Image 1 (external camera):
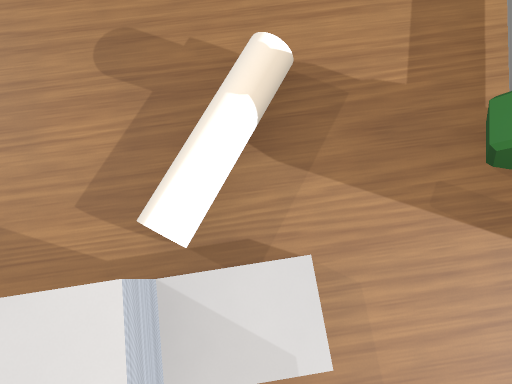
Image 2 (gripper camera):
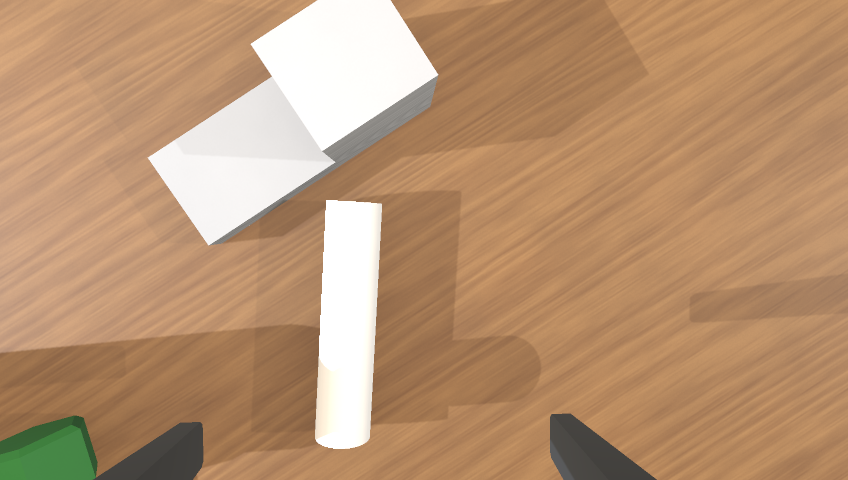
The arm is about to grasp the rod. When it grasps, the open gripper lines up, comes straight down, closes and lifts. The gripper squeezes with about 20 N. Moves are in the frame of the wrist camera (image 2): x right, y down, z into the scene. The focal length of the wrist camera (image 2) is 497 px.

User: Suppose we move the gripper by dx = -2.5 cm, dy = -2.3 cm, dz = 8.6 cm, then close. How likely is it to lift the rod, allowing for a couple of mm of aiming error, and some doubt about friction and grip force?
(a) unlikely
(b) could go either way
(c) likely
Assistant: a
